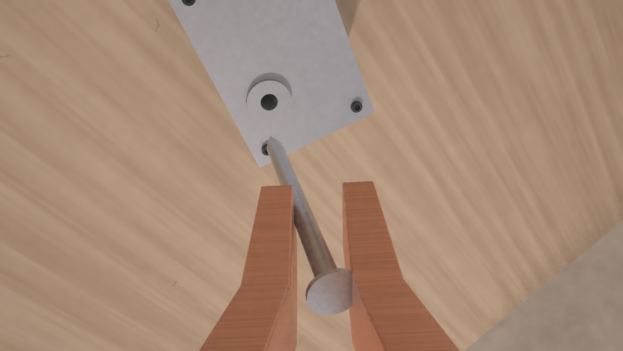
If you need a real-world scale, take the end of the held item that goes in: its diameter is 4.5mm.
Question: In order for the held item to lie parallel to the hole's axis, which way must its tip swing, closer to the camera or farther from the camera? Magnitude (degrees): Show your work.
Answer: If it were straight, the held item would be seen about 27° from end-on
It's seen about 27° from end-on
Its back end leans 27 - 27 = 0°
Final answer: 0°

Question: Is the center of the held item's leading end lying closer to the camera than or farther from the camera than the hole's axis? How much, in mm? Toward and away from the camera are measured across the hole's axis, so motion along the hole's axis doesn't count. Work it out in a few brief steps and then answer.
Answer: Tip at [270, 137], hole at [269, 102]
Gap along the axis ≈ 27.9 mm
Pushed straight in, it lands at [256, 101]
Its miss has a component of 5.7 px closer to the camera
Scale that way ≈ 2.81 px/mm
Offset = 5.7 / 2.81 = 2.0 mm
Final answer: closer, 2.0 mm
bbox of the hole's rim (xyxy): [260, 93, 277, 110]
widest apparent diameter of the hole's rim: 17 px
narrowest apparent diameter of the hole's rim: 16 px
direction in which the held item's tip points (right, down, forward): [-0.24, -0.49, 0.84]
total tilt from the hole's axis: 0°
